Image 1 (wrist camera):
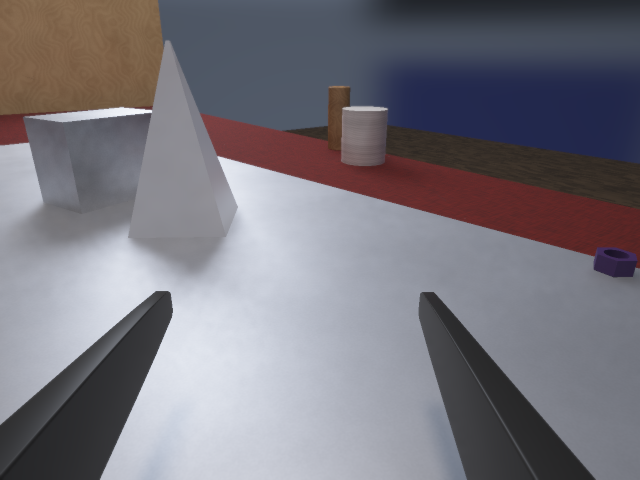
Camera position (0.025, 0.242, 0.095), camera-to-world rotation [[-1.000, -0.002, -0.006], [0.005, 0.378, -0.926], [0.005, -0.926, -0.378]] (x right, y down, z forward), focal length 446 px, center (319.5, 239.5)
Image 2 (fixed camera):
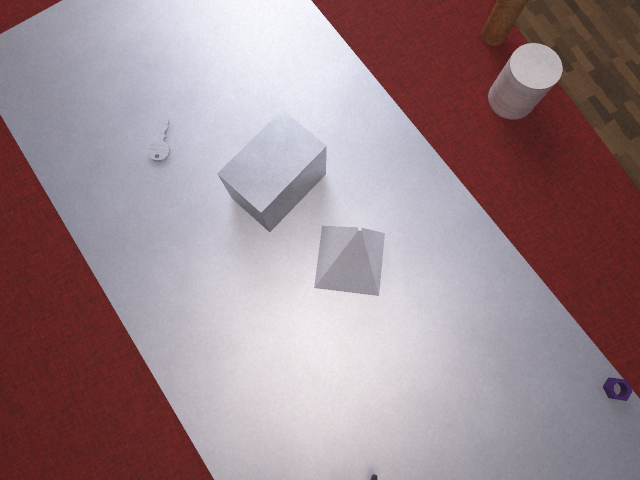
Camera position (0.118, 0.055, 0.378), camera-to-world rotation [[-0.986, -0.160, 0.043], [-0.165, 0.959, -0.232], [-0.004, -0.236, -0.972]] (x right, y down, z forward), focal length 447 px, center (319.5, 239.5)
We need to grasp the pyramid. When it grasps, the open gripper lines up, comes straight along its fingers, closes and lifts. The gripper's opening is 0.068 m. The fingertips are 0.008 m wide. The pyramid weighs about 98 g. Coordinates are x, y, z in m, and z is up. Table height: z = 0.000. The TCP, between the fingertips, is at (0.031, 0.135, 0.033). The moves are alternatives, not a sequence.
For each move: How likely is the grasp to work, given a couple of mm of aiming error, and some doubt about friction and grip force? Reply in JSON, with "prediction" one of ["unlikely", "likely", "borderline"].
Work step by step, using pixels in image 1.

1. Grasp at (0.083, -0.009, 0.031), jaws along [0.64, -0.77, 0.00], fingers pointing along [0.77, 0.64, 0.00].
Open fingertips: (191, 167) and (248, 190)
Their height above the table: 0.031 m
Way in: a finger hits the pyramid at (206, 169).
Answer: {"prediction": "unlikely"}

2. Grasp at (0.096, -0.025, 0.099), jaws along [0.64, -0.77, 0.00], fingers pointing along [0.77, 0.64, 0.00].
Open fingertips: (165, 50) and (219, 49)
Their height above the table: 0.099 m
Way in: clear.
Between the pads: nothing. They close 0.006 m short of it.
Answer: {"prediction": "unlikely"}

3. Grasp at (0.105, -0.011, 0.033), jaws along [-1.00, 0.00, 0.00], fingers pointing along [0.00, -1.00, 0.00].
Open fingertips: (119, 173) and (237, 174)
Their height above the table: 0.033 m
Way in: clear.
The fingers overlap it by 0.010 m from their tips.
Width at the pads: 0.040 m
Once gripped, the pads press on it about 15° from head-on.
Weight: about 98 g
Center of mass: (183, 179)
The pads can hold that.
Answer: {"prediction": "likely"}

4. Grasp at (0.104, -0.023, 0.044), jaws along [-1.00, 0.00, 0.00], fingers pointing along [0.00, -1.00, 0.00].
Open fingertips: (126, 150) and (241, 151)
Their height above the table: 0.044 m
Way in: clear.
The fingers overlap it by 0.019 m from their tips.
Width at the pads: 0.035 m
Once gripped, the pads press on it about 15° from head-on.
Weight: about 98 g
Center of mass: (183, 179)
The pads can hold that.
Answer: {"prediction": "likely"}

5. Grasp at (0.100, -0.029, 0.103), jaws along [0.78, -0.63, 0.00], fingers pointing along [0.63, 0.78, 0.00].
Open fingertips: (148, 42) and (222, 40)
Their height above the table: 0.103 m
Way in: clear.
Between the pads: nothing. They close 0.007 m short of it.
Answer: {"prediction": "unlikely"}
